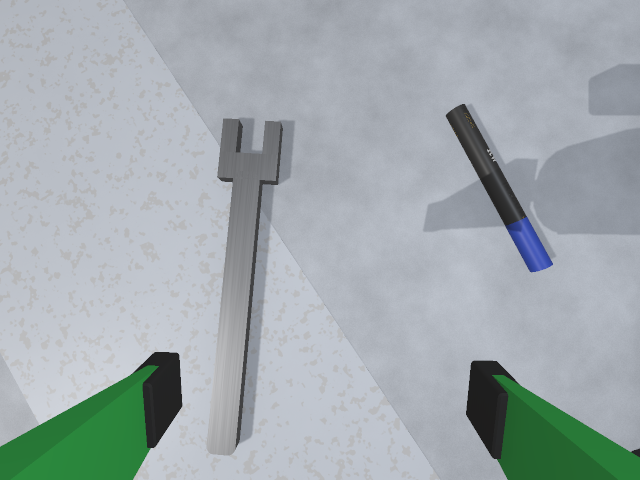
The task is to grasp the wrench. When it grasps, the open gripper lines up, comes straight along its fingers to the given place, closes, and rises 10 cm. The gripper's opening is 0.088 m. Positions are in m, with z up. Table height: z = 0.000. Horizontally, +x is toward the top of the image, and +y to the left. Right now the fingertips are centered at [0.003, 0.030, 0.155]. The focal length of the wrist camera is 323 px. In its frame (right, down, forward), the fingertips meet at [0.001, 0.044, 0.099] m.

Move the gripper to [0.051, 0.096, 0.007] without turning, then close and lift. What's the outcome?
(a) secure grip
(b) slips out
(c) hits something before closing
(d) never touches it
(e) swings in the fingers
a

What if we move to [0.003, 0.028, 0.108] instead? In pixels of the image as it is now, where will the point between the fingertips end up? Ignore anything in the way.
[329, 347]
